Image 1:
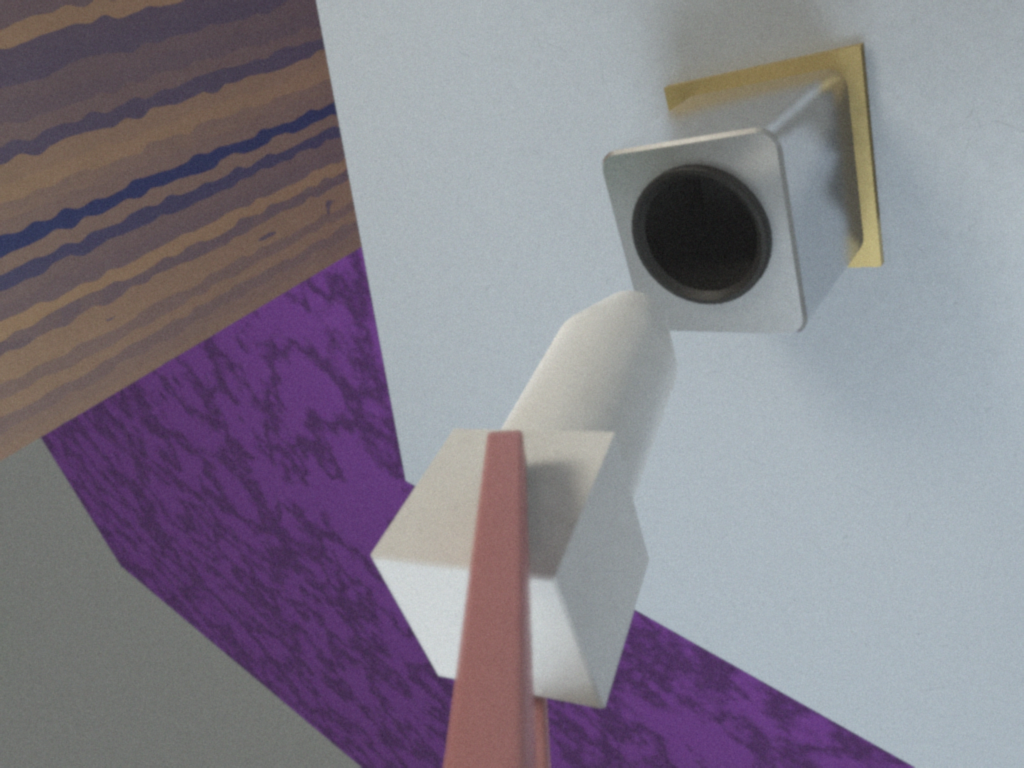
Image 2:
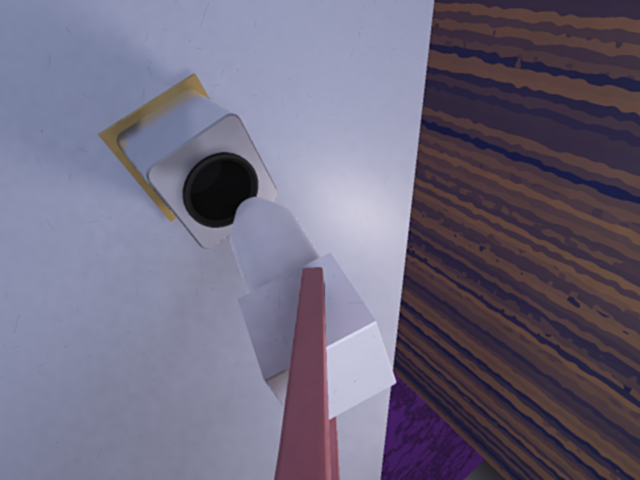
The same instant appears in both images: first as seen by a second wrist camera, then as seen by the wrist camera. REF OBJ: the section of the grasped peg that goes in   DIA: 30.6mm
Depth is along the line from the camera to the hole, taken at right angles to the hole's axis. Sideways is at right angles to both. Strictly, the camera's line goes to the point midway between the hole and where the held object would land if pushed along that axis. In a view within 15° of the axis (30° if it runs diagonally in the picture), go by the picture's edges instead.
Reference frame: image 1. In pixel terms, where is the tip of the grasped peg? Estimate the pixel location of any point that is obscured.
(632, 320)
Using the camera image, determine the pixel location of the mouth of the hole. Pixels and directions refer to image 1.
(695, 240)
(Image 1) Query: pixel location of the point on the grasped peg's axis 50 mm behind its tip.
(574, 447)
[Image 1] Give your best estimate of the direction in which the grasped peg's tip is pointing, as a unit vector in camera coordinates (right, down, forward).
[0.36, -0.60, 0.72]
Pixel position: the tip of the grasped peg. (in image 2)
(255, 214)
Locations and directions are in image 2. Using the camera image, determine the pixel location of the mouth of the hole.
(223, 192)
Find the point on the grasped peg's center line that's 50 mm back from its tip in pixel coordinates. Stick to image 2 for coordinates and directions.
(287, 281)
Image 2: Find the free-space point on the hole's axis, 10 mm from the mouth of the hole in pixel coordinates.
(232, 199)
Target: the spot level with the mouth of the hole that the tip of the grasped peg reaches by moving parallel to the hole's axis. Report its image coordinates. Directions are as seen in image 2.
(220, 183)
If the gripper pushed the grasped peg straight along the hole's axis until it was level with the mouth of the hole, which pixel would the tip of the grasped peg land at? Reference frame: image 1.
(696, 257)
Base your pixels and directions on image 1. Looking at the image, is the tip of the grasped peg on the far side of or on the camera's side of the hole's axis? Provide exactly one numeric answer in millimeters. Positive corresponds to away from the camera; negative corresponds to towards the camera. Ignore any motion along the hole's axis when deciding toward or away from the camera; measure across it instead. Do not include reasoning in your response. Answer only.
4.1
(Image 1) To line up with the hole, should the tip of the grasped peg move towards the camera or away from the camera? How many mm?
Towards, 4.1 mm
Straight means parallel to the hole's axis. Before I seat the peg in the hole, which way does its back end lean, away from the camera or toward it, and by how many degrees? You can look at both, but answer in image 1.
Toward the camera, by 8.7 degrees.
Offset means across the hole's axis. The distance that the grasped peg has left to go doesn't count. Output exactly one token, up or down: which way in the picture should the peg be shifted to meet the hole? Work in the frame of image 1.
up
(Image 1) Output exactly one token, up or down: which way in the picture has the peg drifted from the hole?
down
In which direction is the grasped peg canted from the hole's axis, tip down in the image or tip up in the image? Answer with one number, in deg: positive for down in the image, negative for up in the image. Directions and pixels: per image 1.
-11.7
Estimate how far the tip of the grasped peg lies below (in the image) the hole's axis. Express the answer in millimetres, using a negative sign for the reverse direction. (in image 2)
-2.3
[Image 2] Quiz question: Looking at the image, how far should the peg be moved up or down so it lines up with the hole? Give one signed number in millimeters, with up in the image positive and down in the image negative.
-2.3 mm
